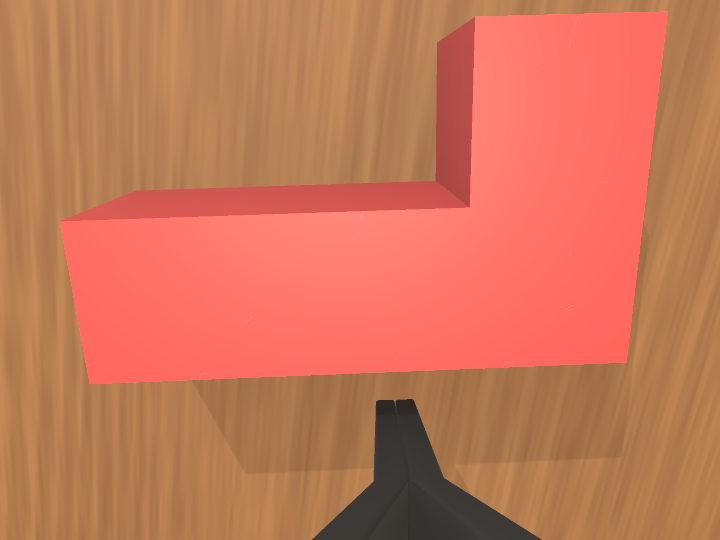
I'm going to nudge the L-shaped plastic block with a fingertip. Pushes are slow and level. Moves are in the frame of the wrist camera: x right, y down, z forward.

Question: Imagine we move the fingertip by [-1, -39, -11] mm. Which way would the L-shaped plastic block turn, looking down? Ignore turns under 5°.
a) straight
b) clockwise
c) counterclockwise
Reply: a

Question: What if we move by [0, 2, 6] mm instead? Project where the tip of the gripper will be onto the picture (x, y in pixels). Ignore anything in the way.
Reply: [393, 446]
